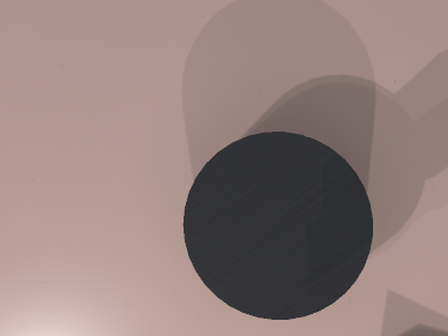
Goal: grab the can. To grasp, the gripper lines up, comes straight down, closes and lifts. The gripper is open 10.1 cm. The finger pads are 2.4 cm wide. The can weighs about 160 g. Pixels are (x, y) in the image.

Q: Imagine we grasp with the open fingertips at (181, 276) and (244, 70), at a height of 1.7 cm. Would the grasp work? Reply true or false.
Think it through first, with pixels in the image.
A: Way in: clear.
The fingers overlap it by 1.8 cm from their tips.
They meet a corner or a slope.
That's too steep for friction to hold.
Answer: false
